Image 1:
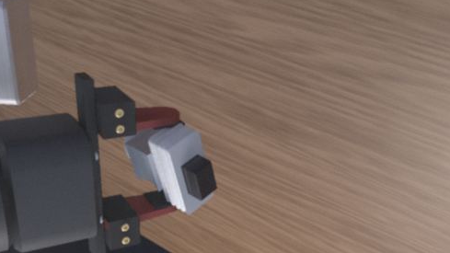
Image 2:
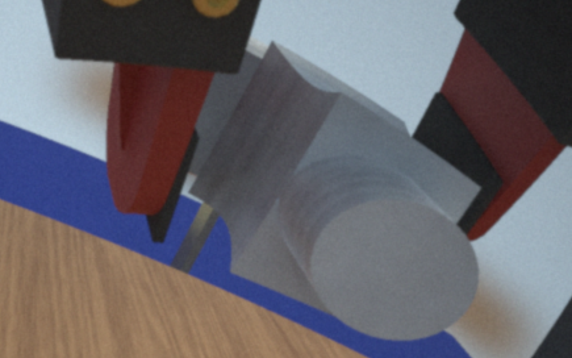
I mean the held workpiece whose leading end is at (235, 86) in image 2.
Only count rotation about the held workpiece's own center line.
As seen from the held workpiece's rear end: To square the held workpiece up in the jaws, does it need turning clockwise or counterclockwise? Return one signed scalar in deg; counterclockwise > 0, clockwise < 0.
18.4
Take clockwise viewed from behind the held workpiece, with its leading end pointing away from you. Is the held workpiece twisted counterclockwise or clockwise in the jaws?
clockwise
